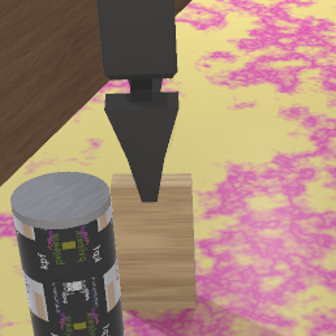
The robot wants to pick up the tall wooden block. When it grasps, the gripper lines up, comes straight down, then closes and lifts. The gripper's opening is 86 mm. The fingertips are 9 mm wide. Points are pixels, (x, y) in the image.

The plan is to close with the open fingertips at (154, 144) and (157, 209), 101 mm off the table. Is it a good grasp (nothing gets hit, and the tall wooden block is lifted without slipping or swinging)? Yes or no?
No
